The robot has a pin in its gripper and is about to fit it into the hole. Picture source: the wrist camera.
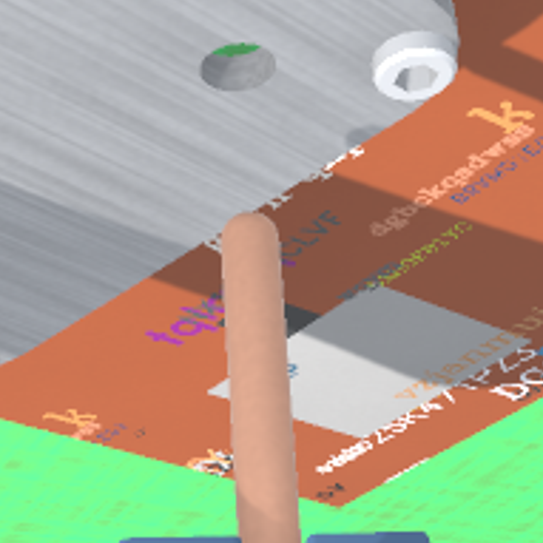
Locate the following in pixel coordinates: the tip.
(248, 217)
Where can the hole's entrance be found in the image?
(238, 67)
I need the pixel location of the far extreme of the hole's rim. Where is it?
(240, 91)
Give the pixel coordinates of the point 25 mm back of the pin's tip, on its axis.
(267, 507)
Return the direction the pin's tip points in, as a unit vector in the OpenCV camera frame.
[-0.05, -0.92, 0.40]
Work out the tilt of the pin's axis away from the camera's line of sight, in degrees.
54.8 degrees
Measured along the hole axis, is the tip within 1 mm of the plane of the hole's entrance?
no
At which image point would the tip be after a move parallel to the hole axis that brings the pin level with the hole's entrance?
(234, 88)
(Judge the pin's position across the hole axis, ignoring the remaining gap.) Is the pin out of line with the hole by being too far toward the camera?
No
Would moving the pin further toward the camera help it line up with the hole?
Yes
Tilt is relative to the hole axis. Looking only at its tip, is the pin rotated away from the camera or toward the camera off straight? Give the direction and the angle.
Away from the camera, 2.9°
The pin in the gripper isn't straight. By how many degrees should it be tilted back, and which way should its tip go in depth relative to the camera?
2.9°, tip toward the camera
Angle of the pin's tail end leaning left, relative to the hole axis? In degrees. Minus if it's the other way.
1.8
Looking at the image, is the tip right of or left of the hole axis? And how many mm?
left, 0.4 mm
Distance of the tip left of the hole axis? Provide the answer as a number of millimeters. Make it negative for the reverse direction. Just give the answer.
0.4
